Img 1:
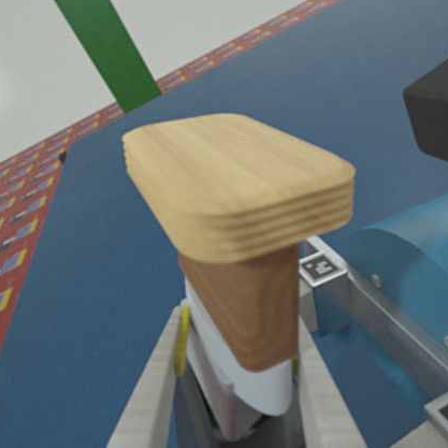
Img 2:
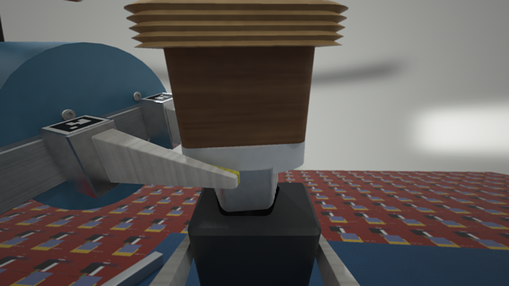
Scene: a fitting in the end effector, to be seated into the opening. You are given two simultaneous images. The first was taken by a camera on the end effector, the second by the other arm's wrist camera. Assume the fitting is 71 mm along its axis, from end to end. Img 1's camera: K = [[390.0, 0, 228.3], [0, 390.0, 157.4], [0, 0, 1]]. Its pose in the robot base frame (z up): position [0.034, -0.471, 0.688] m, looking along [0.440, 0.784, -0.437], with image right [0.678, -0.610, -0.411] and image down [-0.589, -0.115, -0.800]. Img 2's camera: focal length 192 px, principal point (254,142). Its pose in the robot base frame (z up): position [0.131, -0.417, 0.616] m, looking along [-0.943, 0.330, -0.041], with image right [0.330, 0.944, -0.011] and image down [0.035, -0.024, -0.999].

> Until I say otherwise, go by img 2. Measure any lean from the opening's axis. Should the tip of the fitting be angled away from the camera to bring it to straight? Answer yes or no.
yes
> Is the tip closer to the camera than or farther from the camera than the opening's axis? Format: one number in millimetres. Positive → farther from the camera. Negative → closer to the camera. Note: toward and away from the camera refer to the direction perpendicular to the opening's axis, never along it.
0.0
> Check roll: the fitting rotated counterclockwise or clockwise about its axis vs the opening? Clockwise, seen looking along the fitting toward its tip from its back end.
Counterclockwise
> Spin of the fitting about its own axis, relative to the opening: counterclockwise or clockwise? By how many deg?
Counterclockwise, 5 degrees
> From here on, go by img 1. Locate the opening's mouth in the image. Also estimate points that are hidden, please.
(235,385)
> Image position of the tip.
(235,380)
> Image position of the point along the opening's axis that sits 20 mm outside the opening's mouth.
(234,329)
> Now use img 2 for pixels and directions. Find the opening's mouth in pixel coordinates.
(246,198)
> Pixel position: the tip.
(246,195)
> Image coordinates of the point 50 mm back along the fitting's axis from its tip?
(242,84)
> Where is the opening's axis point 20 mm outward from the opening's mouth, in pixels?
(245,163)
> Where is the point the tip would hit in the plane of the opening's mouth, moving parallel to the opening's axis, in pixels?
(246,198)
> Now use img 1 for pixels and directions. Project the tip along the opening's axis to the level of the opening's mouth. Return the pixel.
(235,385)
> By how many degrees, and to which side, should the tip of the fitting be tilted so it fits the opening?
2° to the left
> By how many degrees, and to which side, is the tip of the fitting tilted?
2° to the right
